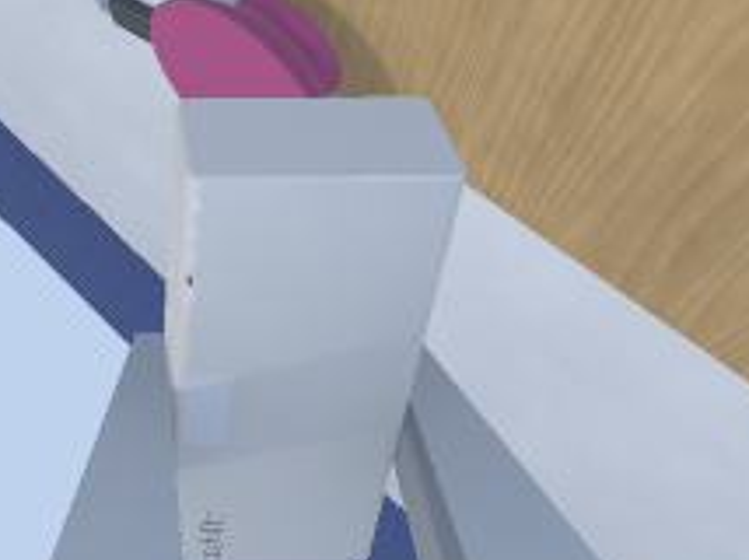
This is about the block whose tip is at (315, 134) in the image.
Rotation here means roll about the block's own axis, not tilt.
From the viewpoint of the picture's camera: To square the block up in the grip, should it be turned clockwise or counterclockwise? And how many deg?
1 deg clockwise

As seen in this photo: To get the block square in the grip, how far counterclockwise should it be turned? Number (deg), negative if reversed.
-1
